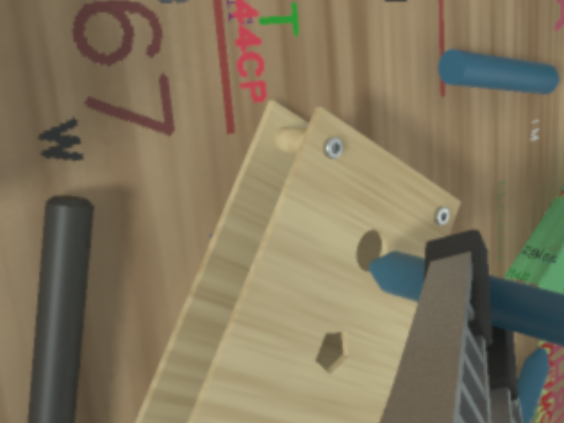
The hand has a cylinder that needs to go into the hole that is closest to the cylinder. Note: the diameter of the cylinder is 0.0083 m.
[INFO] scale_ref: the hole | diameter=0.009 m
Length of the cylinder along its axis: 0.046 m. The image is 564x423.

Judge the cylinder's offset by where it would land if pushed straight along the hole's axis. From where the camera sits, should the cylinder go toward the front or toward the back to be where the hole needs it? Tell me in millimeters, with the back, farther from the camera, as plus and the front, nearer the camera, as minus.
+5 mm
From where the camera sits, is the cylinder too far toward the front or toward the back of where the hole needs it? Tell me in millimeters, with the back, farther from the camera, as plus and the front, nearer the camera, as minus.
-5 mm
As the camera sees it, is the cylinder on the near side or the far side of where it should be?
the near side
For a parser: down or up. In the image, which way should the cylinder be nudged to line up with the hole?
up
